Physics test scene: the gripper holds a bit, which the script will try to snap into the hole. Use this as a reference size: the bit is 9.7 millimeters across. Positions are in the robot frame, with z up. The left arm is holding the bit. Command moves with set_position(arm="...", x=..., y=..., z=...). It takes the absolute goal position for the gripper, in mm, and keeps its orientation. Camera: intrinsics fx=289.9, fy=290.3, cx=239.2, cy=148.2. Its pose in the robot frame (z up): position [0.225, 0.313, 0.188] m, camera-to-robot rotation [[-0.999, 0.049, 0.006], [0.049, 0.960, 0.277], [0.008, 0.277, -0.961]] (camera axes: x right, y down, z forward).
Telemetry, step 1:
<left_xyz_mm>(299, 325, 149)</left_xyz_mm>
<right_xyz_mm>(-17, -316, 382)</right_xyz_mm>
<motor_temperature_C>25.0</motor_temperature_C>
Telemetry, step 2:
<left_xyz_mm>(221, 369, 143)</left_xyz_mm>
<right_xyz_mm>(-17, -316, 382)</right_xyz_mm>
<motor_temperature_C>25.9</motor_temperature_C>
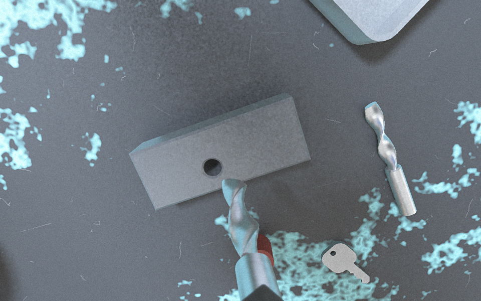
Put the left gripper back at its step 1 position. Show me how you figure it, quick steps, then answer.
Now at (221, 369, 143)
Move by (78, -44, 6)
x: 221 + 78 = 299
y: 369 - 44 = 325
z: 143 + 6 = 149
Final answer: set_position(arm="left", x=299, y=325, z=149)
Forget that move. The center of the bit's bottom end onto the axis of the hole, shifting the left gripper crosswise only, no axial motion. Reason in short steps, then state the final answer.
Now at (221, 369, 143)
Move by (12, 8, 0)
x: 221 + 12 = 233
y: 369 + 8 = 377
z: 143 + 0 = 143
Final answer: set_position(arm="left", x=233, y=377, z=143)
